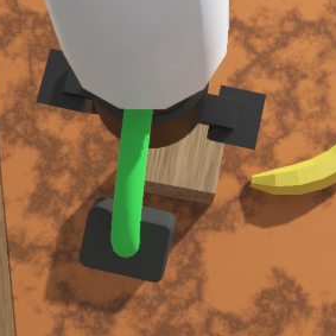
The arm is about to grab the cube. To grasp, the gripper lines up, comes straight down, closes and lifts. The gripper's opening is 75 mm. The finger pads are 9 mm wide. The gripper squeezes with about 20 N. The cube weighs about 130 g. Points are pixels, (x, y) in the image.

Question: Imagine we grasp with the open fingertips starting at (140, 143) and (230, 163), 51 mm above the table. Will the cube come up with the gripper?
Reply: Yes.
